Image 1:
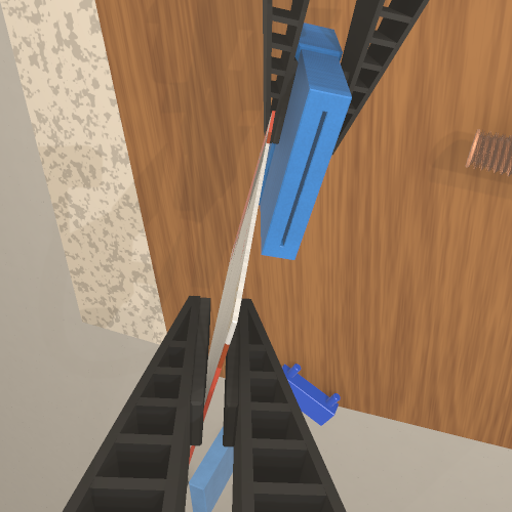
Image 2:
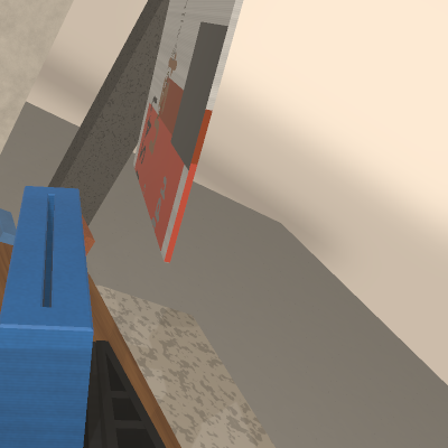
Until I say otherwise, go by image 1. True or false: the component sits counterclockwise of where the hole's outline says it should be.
False.
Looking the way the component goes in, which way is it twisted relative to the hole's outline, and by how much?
Clockwise, 2°
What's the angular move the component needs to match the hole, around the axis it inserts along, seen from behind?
2 degrees counterclockwise
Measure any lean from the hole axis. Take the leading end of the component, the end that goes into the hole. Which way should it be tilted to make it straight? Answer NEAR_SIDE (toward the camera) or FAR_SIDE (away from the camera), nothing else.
NEAR_SIDE
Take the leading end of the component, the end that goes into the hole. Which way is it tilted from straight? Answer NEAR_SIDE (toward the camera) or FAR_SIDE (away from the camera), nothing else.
FAR_SIDE
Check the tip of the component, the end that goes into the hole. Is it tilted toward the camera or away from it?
Away from it
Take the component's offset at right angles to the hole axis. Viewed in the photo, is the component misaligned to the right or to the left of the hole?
Left
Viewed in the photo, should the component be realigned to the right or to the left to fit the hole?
Right
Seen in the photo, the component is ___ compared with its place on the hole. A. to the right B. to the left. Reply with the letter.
B
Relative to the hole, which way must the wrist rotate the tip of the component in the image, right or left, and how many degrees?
Left, 6 degrees
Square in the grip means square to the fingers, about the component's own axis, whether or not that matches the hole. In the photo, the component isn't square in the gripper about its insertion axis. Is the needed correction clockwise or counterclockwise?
Counterclockwise
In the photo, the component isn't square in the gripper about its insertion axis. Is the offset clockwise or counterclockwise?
Clockwise
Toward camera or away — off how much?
6.2 mm toward the camera.
